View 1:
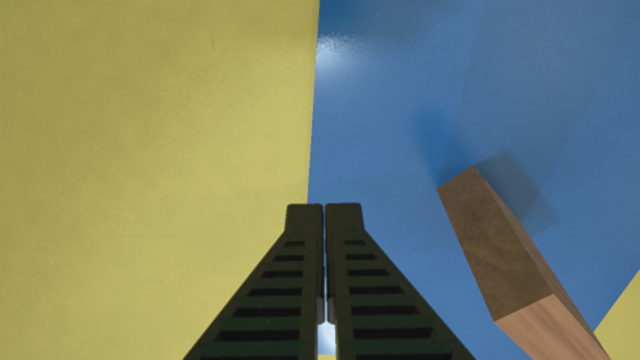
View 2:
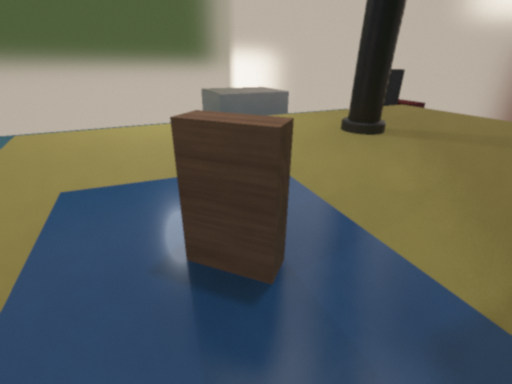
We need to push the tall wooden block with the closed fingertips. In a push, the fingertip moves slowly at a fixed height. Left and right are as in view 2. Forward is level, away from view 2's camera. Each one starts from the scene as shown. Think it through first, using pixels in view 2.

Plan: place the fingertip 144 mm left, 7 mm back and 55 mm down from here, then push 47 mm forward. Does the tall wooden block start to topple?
Center of mass: (234, 196)
Path: (217, 202) to (225, 169)
The push is 69 mm up, and the edge of the base is 14 mm past the center of mass.
Tipping takes table friction over about 0.2, and most tables have more.
Answer: Yes

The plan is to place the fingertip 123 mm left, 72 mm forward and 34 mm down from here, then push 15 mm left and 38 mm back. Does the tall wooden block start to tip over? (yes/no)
Center of mass: (234, 196)
Path: (257, 126) to (233, 139)
The push is 90 mm up, and the edge of the base is 14 mm past the center of mass.
Tipping takes table friction over about 0.2, and most tables have more.
Answer: yes
